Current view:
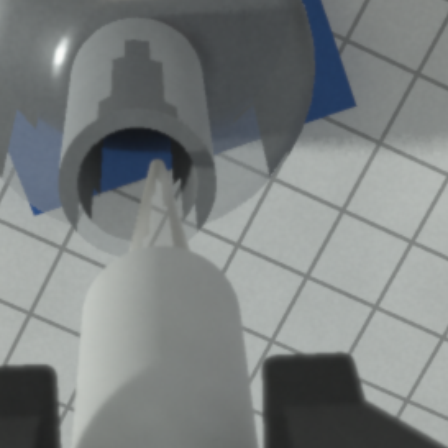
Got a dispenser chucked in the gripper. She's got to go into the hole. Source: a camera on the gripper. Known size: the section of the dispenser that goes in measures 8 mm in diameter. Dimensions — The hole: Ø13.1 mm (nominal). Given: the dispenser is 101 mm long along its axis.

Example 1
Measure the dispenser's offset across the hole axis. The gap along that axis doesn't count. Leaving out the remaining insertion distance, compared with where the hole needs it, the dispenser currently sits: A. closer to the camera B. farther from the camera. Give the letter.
A

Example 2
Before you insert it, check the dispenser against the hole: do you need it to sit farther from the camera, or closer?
Farther

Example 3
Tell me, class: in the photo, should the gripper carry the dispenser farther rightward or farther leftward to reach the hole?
It should carry it farther leftward.

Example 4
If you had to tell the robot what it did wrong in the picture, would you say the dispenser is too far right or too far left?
I'd say it's too far right.
